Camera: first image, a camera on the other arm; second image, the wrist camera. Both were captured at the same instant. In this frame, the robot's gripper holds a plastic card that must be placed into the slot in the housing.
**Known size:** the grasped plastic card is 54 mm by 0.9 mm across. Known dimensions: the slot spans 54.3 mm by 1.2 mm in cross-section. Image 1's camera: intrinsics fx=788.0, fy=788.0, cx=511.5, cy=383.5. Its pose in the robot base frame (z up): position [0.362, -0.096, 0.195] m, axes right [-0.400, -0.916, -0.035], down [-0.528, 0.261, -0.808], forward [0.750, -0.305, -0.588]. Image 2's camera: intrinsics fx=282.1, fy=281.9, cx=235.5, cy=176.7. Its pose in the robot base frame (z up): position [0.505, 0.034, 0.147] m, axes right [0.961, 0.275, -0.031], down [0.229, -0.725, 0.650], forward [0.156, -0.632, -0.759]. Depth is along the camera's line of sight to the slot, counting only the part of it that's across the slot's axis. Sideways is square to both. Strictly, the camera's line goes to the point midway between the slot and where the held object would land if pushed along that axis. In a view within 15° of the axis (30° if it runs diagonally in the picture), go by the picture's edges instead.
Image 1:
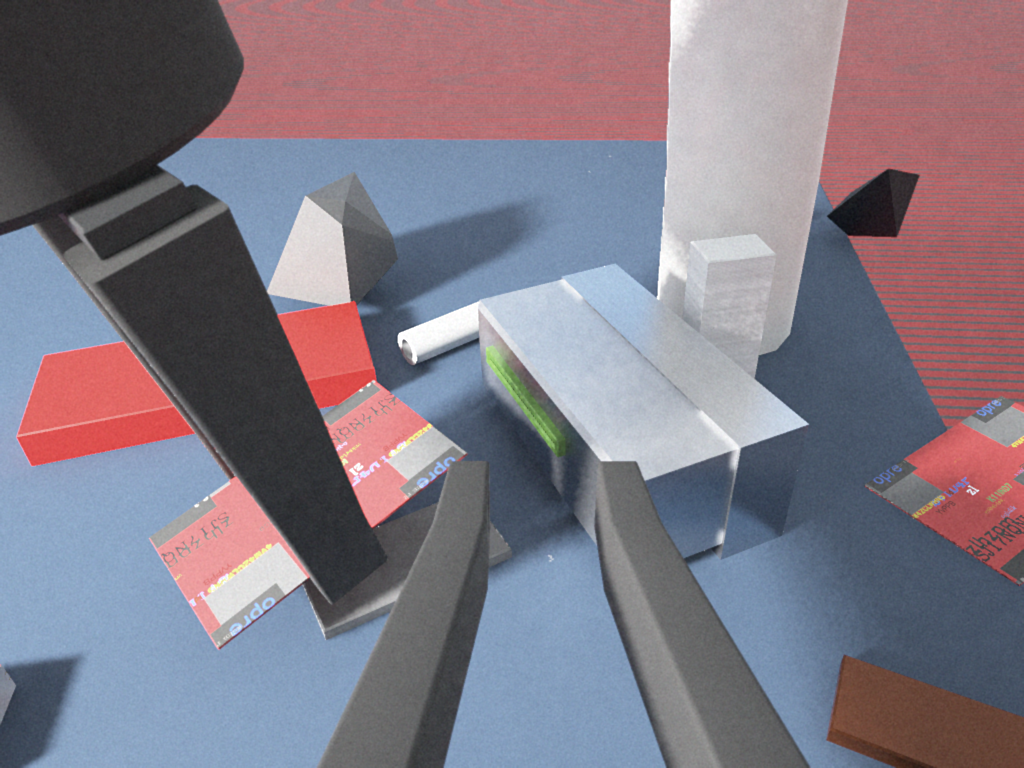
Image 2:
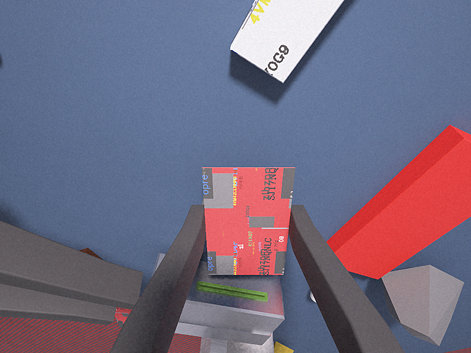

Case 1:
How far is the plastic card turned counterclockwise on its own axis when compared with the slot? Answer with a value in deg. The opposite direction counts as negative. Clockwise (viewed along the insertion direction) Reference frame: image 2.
0

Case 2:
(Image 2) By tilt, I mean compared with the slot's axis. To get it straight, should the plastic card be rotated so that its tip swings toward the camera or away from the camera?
Away from the camera

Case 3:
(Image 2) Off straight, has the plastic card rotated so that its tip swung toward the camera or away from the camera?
Toward the camera

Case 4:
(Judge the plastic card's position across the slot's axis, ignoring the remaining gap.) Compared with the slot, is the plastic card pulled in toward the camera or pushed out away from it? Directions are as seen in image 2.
Pulled in

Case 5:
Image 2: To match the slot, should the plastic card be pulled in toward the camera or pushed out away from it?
Pushed out

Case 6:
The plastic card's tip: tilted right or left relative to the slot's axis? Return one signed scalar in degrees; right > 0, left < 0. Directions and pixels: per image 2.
20
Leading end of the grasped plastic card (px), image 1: (417, 414)
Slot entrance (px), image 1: (518, 398)
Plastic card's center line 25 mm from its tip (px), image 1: (355, 460)
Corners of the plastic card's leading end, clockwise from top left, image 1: (376, 381), (464, 450), (465, 452), (376, 383)
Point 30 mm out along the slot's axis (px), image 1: (435, 422)
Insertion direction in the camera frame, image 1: [0.92, -0.26, 0.30]
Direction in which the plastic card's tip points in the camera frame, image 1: [0.74, -0.57, 0.36]
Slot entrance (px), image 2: (233, 290)
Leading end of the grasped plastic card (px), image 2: (246, 274)
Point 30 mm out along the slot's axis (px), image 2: (244, 271)
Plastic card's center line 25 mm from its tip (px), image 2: (246, 247)
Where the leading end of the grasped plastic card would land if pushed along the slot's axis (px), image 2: (232, 297)
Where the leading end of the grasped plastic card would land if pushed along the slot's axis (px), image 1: (518, 385)

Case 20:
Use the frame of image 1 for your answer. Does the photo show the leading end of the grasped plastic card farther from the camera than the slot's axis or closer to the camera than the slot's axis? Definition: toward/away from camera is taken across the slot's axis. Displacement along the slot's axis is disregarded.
Closer

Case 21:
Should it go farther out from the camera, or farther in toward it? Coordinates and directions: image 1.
Farther out from the camera, 3.5 mm.
